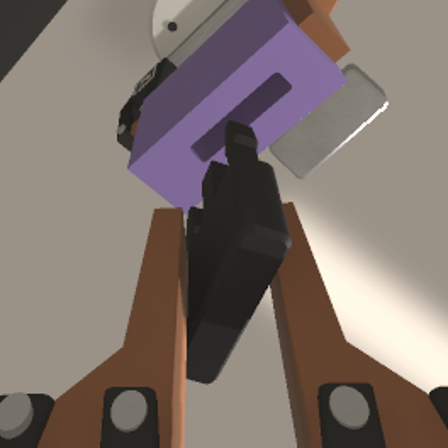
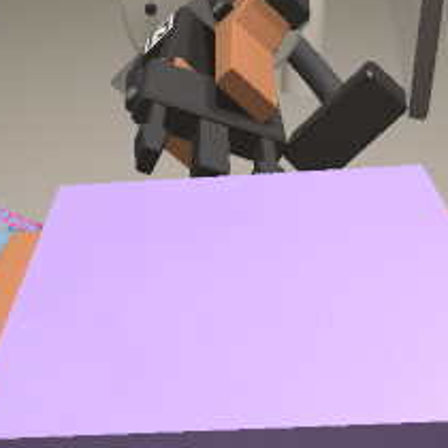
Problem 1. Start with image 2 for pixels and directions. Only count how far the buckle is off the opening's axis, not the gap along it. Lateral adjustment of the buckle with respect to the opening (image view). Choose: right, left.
Right
